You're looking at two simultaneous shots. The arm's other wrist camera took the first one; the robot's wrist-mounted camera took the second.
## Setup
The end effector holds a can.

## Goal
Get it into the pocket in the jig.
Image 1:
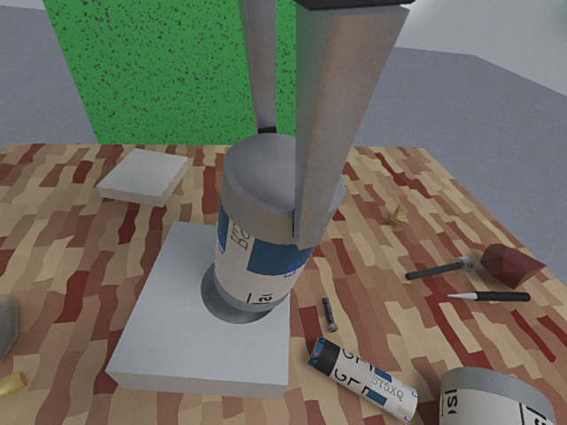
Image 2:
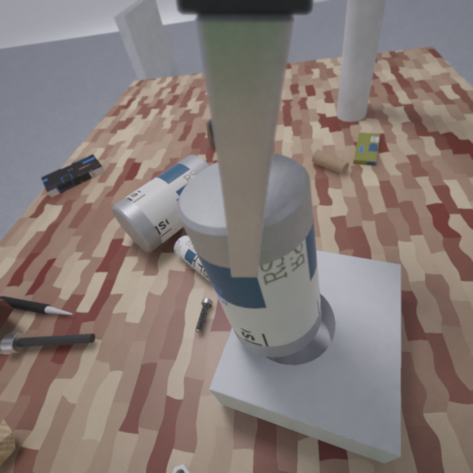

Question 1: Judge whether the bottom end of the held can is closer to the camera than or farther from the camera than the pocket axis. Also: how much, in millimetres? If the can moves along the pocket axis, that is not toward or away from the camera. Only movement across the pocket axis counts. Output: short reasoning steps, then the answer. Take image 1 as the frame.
Image 1: leading end at (253, 274), pocket at (242, 284)
Image 2: leading end at (276, 315), pocket at (289, 319)
Let g be the gap along the axis, d the offset away from image 1's camera, and s the offset to the right in image 1
s ≈ 7.9 mm
In image 1 it looks 7.2 mm out along the axis: 0.51 g + 0.86 d - 0.03 s = 7.2
In image 2 it looks 2.8 mm out along the axis: 0.43 g - 0.88 d + 0.18 s = 2.8
Solving: g = 9.4 mm, d = 3.0 mm
Answer: farther, 3.0 mm

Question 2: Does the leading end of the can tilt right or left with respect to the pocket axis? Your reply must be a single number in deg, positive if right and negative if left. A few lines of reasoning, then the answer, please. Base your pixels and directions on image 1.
Leading end at (253, 274)
50 mm back along its center line: (267, 232)
If it were straight, that would be at (258, 226)
The difference has a component of 9.1 px right
At about 1.72 px/mm, that's 9.1 / 1.72 = 5.3 mm
Its rear end leans asin(5.3 / 50) = 6° that way, so its leading end points left
Answer: -6

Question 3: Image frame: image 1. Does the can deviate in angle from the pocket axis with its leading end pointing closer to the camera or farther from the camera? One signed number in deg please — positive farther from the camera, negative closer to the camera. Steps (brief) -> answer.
If it were straight, the can would be seen about 33° from end-on
It's seen about 29° from end-on
Its rear end leans 33 - 29 = 4° closer to the camera, so its leading end points farther from the camera
Answer: 4

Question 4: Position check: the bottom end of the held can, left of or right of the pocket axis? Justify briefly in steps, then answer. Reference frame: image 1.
Leading end at (253, 274), pocket at (242, 284)
Gap along the axis ≈ 9.5 mm
Pushed straight in, it lands at (253, 281)
Its miss has a component of 10.9 px right
Scale that way ≈ 1.38 px/mm
Offset = 10.9 / 1.38 = 7.9 mm
Answer: right
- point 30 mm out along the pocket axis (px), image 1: (243, 260)
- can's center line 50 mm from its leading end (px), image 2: (261, 262)
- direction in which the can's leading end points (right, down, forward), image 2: [0.22, 0.72, 0.66]
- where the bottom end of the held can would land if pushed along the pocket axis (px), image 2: (276, 321)

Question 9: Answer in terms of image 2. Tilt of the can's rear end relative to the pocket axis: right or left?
left

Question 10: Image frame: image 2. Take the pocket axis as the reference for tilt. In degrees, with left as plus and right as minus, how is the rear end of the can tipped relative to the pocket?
+5°
